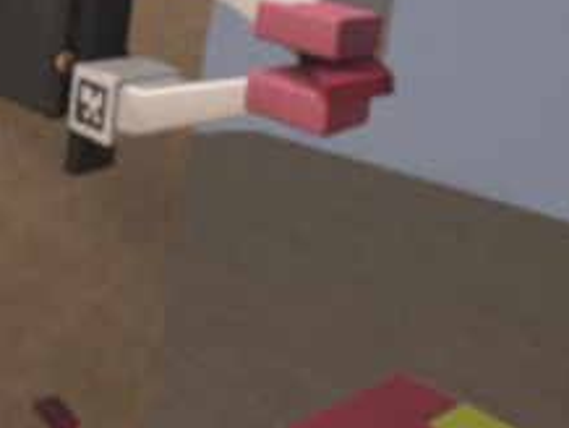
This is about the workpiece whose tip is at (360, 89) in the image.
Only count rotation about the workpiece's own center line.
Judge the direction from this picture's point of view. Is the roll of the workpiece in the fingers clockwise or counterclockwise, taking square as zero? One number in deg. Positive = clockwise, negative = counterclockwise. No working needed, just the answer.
-14.8
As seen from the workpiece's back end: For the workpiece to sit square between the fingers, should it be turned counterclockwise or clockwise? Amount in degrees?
14.8° counterclockwise
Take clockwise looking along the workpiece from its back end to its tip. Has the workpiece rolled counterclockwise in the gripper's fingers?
no
